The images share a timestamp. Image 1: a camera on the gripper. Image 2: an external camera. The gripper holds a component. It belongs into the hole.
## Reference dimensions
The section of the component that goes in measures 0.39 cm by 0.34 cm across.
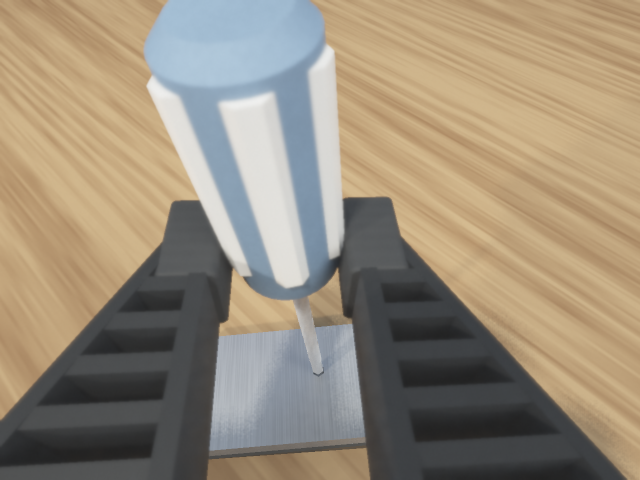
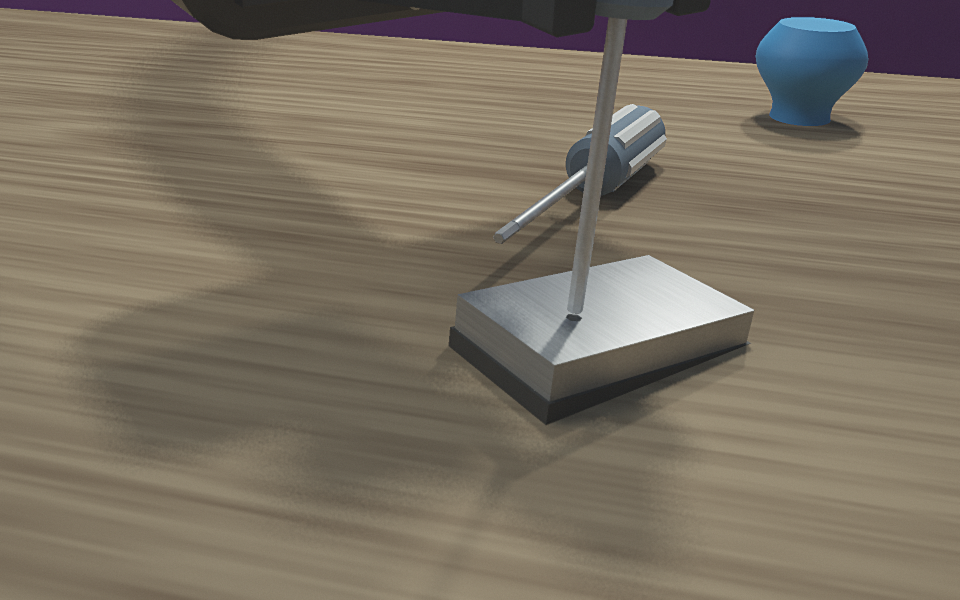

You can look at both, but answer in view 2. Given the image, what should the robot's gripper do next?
It's lined up and straight, so slide it straight in.
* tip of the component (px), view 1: (317, 369)
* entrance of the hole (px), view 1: (318, 370)
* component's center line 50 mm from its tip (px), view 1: (301, 303)
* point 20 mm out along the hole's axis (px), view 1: (313, 349)
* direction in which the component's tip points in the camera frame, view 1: [0.08, 0.58, 0.81]
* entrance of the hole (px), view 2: (573, 317)
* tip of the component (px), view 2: (574, 311)
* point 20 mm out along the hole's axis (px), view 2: (585, 241)
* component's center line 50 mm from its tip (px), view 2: (605, 106)
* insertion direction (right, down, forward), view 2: [-0.09, 0.90, 0.43]
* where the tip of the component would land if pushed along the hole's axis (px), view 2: (573, 317)
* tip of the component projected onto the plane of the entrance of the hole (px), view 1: (318, 370)
